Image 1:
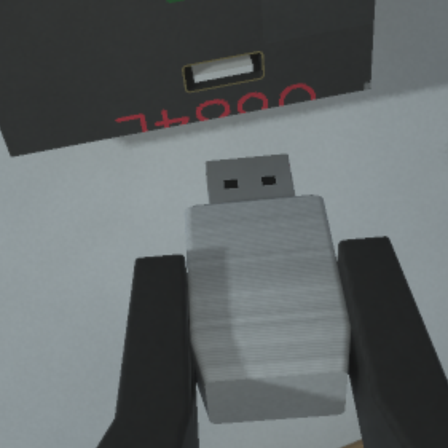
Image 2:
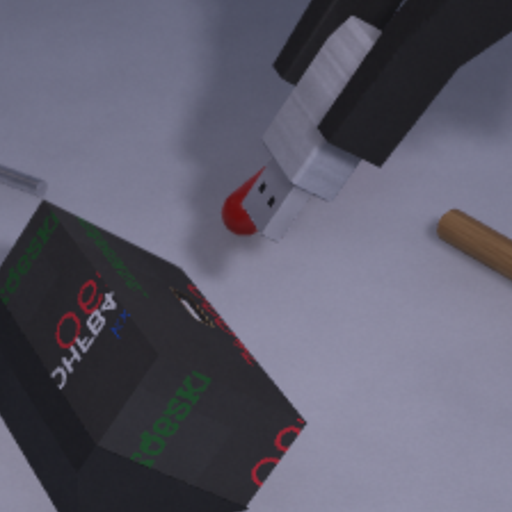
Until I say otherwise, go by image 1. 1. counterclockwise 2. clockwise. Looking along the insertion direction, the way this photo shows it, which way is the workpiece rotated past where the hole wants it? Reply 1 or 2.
2
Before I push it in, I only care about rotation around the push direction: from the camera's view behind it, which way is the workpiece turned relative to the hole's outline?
Clockwise
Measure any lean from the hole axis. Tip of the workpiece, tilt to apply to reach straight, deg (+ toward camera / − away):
4°
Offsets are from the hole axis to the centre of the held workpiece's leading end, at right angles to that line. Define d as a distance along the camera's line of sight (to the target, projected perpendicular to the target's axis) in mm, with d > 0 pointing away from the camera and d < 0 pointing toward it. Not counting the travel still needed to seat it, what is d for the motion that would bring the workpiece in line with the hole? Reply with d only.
-1.8
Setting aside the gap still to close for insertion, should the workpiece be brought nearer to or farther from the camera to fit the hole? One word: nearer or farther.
nearer
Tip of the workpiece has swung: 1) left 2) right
2
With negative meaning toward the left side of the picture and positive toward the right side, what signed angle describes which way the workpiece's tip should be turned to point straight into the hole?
-5°
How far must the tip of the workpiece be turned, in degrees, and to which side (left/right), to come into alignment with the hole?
5 degrees, left
